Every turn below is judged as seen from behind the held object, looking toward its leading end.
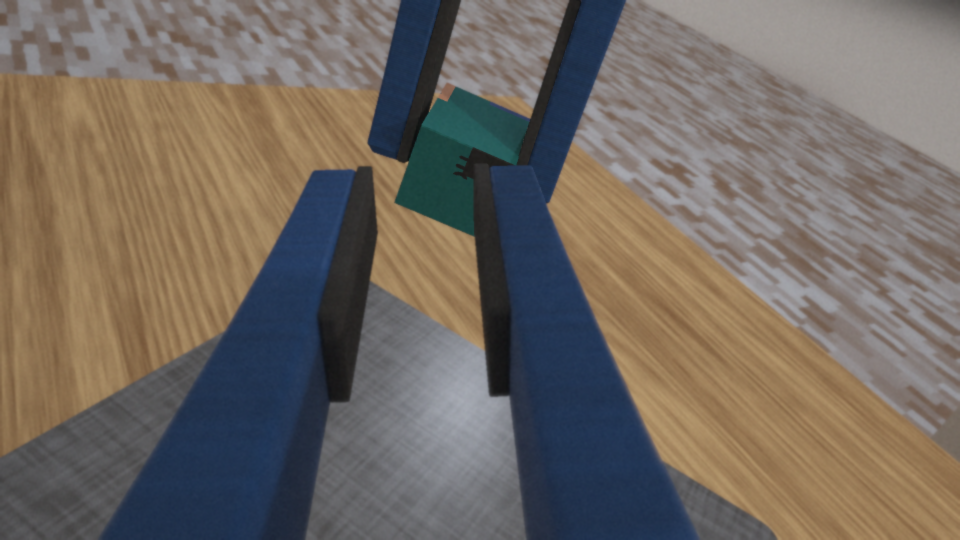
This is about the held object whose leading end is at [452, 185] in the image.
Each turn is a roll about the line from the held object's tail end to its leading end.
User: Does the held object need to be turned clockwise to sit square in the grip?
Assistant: Yes
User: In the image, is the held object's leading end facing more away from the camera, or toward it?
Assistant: Toward
